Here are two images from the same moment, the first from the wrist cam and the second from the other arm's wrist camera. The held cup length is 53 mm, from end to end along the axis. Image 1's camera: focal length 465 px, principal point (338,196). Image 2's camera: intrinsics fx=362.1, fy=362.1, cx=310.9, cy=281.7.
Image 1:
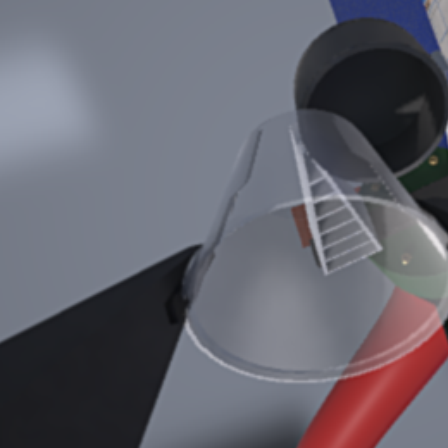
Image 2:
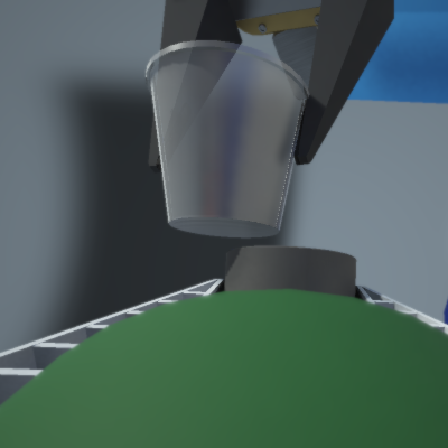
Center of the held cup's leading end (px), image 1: (305,169)
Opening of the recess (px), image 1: (376,119)
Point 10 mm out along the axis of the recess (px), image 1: (382,133)
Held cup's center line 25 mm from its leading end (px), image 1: (313,222)
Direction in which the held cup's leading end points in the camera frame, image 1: [-0.14, -0.61, 0.78]
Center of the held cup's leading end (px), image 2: (225,228)
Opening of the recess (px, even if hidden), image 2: (292,257)
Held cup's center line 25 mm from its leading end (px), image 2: (228,165)
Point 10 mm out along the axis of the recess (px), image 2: (293,232)
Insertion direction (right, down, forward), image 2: [-0.04, 1.00, -0.08]
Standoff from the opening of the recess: 9.9 mm
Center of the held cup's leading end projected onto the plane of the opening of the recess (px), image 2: (224,253)
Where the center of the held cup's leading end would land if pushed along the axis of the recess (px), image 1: (302,153)

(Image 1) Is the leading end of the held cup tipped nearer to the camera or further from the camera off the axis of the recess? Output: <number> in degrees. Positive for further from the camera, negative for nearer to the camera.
-2.2

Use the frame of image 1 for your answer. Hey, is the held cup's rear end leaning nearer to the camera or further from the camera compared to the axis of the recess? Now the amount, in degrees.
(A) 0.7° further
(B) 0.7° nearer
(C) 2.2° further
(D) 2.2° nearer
C

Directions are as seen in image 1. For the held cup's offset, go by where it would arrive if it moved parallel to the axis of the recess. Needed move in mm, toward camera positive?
4.4 mm

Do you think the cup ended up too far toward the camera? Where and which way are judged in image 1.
No

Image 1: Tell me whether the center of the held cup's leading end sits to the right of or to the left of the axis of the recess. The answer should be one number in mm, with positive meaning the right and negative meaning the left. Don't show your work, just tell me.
-25.9

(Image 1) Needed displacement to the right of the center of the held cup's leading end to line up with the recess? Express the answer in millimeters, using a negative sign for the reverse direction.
25.9
